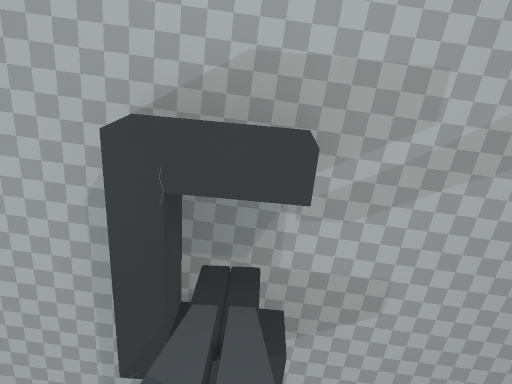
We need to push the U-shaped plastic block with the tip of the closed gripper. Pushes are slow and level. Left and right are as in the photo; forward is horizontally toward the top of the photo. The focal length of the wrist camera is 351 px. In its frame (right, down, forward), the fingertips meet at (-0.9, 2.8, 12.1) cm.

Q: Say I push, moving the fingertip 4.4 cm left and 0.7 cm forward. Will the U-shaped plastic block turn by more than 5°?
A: No.

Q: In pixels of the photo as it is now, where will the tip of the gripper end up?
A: (102, 254)

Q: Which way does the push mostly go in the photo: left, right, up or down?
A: left

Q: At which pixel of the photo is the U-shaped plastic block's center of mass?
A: (190, 258)

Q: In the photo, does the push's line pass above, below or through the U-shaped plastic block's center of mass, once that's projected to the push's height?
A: Through it
